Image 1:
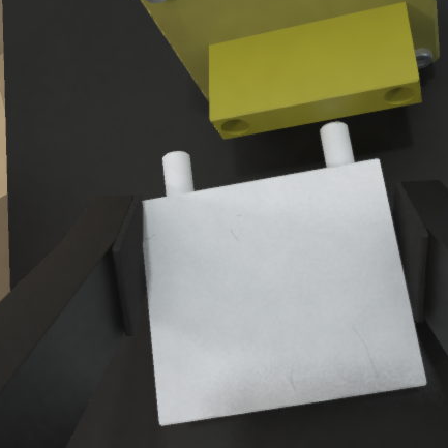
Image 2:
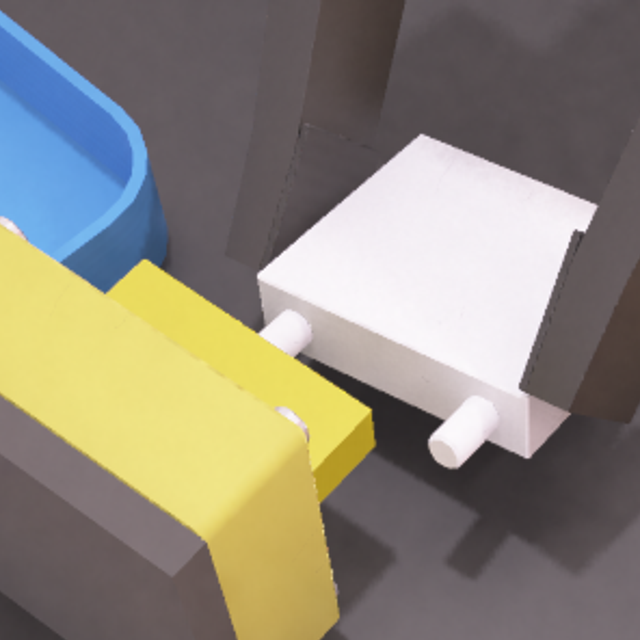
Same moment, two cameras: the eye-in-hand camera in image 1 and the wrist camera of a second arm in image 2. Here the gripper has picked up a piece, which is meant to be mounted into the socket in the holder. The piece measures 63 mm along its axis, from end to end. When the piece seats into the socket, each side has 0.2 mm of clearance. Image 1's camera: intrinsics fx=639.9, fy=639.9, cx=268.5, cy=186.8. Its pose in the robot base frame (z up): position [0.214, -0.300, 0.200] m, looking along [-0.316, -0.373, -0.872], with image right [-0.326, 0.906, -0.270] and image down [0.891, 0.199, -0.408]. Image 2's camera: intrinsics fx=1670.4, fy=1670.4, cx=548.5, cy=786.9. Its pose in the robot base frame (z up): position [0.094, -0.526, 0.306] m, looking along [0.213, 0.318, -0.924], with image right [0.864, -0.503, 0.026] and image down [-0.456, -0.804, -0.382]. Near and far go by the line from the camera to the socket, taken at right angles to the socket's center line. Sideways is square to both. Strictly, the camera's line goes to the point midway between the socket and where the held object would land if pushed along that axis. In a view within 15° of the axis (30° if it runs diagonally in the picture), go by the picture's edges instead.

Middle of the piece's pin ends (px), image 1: (253, 141)
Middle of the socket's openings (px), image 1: (315, 112)
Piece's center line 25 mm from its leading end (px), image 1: (268, 237)
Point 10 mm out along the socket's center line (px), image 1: (318, 148)
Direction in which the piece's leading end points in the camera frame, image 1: [-0.15, -0.94, 0.29]
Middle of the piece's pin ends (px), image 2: (347, 408)
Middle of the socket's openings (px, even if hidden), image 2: (260, 350)
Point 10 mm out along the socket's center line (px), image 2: (299, 313)
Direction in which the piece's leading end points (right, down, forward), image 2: [-0.54, 0.69, -0.48]
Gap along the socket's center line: 0.22 cm
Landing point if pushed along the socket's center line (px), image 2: (338, 416)
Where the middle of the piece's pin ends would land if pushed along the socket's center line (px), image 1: (253, 133)

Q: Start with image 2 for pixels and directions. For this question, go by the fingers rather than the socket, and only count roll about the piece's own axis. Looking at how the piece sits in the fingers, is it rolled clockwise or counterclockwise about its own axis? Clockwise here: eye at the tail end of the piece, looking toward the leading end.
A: Counterclockwise

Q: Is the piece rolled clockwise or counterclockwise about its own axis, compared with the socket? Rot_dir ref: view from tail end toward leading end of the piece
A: Clockwise

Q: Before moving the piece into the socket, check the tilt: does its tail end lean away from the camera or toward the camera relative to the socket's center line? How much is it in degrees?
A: 10° away

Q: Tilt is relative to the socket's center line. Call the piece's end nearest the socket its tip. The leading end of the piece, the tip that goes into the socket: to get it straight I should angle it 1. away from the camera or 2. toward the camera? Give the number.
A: 1

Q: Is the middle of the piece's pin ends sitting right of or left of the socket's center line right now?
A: Right

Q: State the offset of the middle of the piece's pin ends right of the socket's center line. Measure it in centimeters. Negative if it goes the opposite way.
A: 1.67

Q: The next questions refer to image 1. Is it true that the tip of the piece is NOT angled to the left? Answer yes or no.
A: no

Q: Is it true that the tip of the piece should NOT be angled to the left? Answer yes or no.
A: yes
